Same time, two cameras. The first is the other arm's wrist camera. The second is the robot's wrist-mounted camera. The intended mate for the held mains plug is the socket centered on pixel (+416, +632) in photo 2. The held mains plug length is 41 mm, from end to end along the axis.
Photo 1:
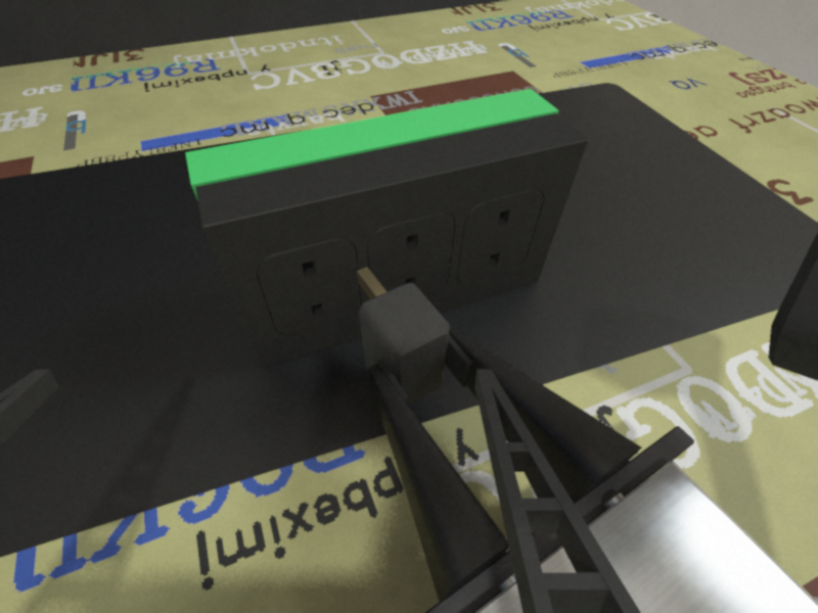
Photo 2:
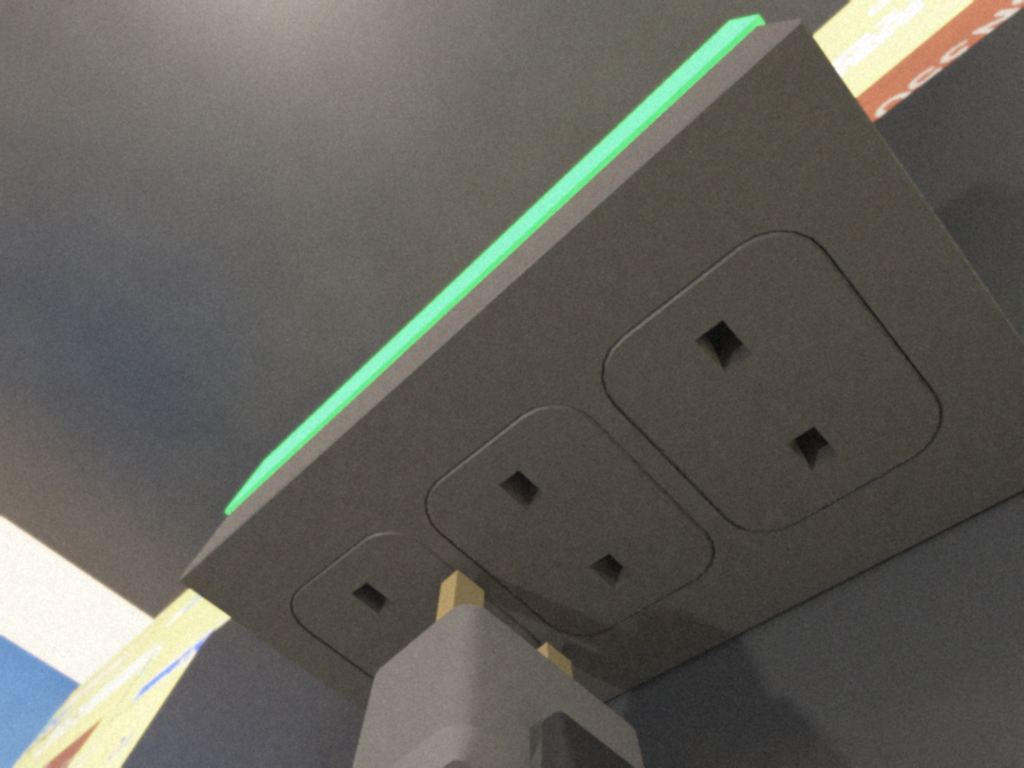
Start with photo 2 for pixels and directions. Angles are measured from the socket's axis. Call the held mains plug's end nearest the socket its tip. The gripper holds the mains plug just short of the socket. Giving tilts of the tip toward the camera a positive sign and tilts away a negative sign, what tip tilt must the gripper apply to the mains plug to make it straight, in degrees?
+8.0°
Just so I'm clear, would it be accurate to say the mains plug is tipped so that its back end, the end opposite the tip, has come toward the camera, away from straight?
Yes
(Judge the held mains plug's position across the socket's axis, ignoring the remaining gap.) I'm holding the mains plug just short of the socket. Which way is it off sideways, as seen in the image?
Right.
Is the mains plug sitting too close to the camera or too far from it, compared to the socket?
Too close
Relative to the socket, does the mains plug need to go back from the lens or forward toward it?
Back from the lens, 11 mm.
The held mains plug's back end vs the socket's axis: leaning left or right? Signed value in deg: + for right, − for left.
4.9
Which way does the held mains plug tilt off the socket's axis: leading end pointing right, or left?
left
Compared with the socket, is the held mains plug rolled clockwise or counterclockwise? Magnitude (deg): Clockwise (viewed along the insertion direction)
1.0° counterclockwise
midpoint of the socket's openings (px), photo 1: (314, 290)
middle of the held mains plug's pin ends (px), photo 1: (364, 294)
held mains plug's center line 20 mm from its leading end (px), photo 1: (390, 330)
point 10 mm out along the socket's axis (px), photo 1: (321, 310)
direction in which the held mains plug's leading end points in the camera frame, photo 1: [-0.52, -0.66, 0.55]
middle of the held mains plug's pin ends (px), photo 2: (507, 621)
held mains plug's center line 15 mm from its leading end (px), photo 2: (508, 689)
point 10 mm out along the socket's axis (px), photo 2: (403, 678)
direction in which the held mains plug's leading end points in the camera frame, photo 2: [-0.01, -0.35, 0.94]
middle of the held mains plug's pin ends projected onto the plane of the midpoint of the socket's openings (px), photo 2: (509, 610)
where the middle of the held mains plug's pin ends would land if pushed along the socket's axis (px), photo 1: (362, 290)
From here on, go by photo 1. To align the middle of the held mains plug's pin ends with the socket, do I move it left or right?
left
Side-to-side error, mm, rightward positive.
16 mm
